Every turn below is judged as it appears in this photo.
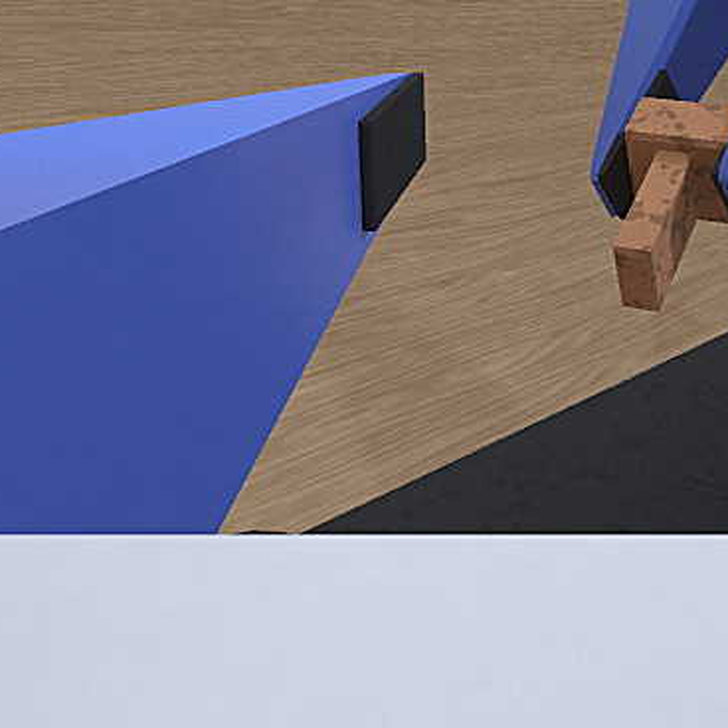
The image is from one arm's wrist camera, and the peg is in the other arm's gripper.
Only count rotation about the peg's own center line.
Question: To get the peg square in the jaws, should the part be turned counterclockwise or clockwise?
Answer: Counterclockwise
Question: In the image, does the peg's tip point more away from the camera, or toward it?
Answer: Toward
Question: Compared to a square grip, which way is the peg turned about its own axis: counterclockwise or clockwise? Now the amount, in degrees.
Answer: Clockwise, 15.5 degrees
